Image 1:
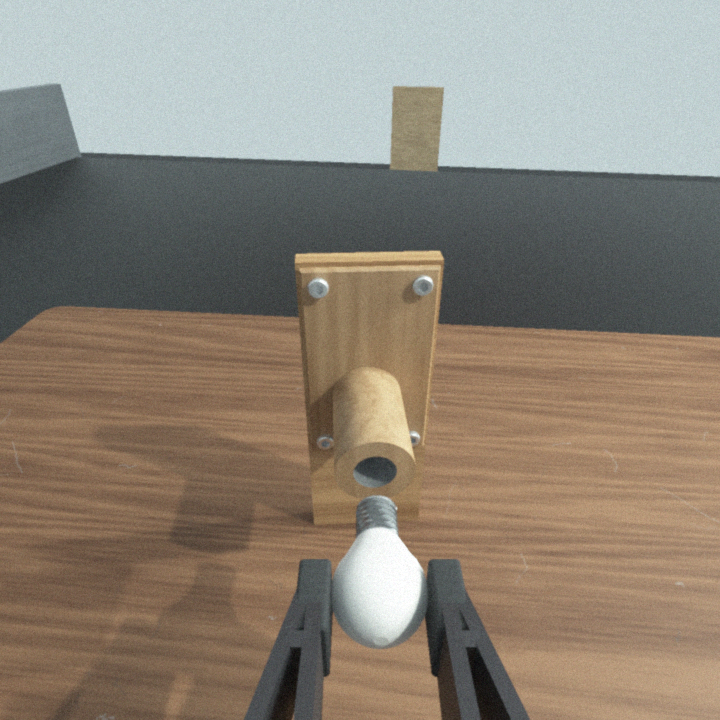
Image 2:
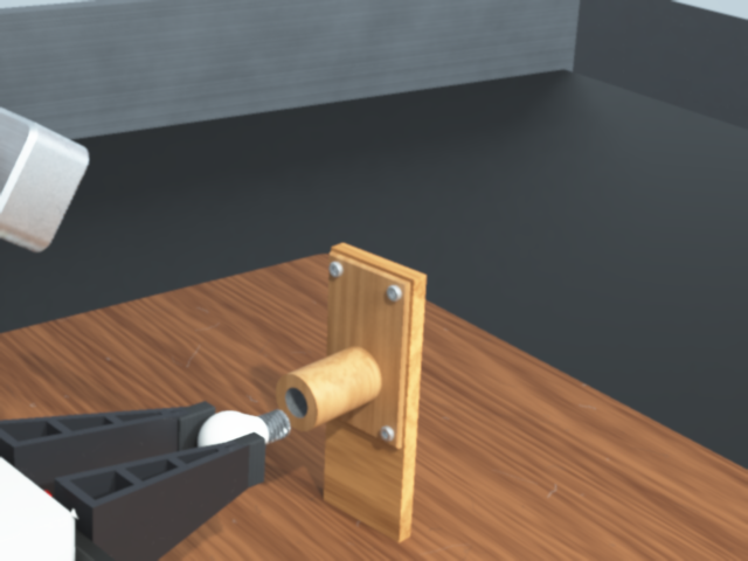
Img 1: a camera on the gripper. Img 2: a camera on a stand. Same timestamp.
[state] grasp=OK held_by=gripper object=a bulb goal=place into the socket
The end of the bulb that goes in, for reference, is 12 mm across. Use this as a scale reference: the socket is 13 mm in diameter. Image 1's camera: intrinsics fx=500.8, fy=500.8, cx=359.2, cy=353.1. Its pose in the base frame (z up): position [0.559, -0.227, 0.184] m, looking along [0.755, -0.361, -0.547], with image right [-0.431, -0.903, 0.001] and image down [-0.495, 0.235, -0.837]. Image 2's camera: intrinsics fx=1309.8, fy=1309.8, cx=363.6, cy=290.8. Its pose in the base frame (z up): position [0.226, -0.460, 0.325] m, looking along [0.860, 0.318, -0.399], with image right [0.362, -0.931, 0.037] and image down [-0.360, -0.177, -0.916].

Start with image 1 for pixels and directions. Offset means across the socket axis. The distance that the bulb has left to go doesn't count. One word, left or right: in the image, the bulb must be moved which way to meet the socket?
right
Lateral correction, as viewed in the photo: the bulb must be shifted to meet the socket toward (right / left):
Right
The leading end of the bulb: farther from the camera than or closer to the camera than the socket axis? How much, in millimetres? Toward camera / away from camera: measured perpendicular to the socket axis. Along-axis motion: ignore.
6.5 mm farther
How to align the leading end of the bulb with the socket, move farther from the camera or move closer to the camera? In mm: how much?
6.5 mm closer
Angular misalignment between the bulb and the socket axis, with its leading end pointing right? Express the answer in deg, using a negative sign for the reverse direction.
3
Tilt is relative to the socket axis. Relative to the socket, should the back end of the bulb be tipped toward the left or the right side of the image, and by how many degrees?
Toward the right side, 3 degrees
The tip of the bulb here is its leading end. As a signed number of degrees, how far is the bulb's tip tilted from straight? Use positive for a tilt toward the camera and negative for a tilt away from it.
-3°
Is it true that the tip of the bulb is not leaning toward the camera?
Yes
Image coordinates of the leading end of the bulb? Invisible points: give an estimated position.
(376, 508)
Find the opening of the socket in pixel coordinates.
(375, 472)
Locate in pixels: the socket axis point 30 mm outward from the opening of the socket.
(385, 563)
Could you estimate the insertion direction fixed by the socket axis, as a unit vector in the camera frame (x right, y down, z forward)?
[-0.06, -0.55, 0.84]
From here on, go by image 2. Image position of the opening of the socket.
(296, 402)
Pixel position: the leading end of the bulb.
(281, 423)
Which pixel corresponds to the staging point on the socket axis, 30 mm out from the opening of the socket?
(240, 427)
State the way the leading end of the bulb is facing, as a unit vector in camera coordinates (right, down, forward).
[0.73, -0.21, 0.65]
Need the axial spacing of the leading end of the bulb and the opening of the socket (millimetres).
7.9
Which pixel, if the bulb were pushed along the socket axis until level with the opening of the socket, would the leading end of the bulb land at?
(295, 416)
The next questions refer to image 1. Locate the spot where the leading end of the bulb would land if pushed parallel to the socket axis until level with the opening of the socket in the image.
(374, 487)
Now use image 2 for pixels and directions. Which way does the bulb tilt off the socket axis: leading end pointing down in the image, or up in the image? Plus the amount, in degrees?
4 degrees down
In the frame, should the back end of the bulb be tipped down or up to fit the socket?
down
